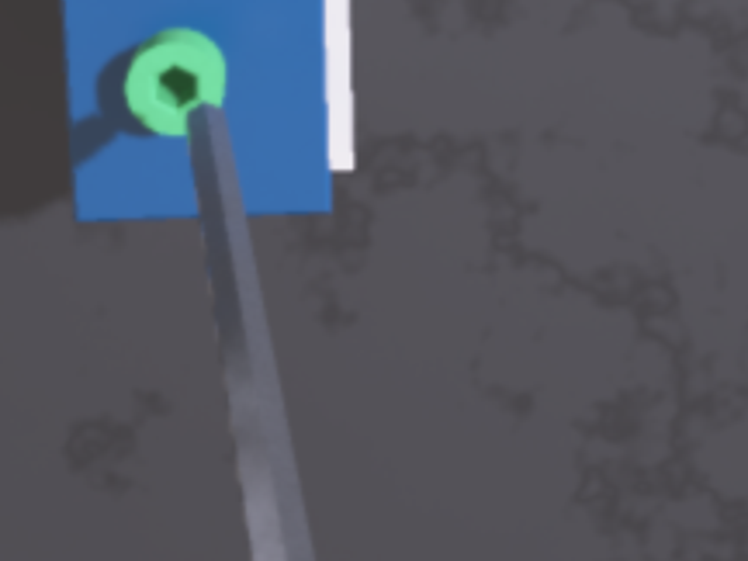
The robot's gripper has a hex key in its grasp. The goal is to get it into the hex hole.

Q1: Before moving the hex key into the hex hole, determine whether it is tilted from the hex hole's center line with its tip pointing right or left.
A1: Left
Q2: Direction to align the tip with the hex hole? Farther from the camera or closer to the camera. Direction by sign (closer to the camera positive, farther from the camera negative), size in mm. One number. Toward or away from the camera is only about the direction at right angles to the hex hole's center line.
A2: -0.9
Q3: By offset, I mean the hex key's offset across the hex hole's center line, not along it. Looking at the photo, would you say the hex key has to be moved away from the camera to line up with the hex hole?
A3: Yes
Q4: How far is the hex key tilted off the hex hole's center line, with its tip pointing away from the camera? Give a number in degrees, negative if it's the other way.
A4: -5
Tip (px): (204, 119)
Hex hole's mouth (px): (174, 89)
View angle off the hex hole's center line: 21°
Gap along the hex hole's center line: 7.1 mm
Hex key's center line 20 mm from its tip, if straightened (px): (184, 245)
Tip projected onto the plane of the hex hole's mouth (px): (210, 84)
